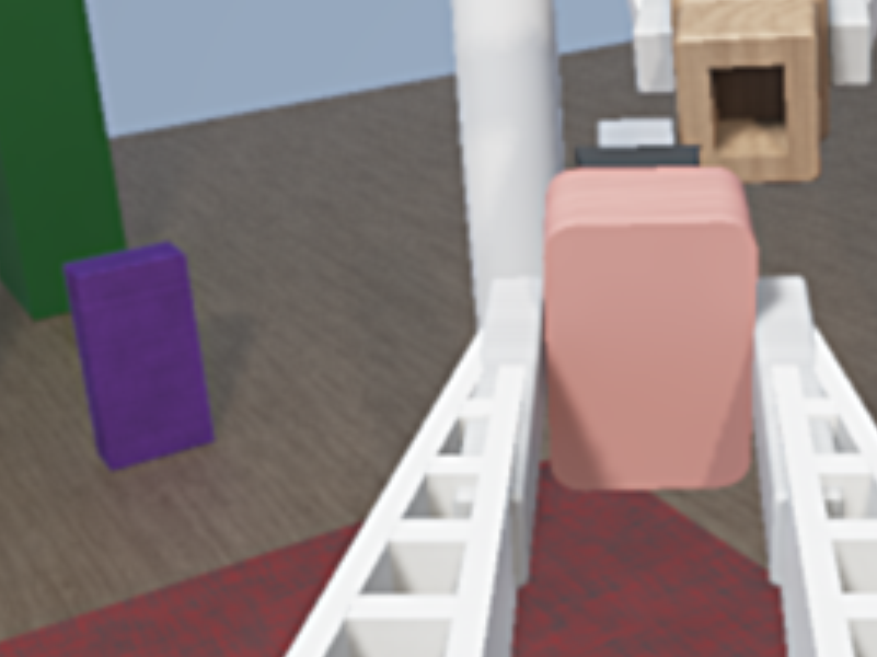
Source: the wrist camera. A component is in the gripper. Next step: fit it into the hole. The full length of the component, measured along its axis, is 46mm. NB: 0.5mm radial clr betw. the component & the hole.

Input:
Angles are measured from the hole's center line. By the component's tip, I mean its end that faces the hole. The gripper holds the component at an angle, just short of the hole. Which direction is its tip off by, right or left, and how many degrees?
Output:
Left, 6 degrees

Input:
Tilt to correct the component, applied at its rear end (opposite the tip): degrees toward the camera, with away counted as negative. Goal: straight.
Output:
-4°

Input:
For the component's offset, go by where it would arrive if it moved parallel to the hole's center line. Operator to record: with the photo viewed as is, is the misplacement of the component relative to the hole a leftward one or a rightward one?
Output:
Leftward

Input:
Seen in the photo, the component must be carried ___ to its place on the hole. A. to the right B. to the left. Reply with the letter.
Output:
A

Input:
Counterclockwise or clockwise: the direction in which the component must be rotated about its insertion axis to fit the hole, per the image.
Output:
counterclockwise

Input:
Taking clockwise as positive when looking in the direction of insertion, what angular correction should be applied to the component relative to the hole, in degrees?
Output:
-4°

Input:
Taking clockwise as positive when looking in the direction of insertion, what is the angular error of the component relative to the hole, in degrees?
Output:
4°

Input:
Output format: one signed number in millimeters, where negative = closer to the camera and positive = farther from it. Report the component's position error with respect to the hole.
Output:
2

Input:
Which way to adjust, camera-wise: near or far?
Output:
Near.
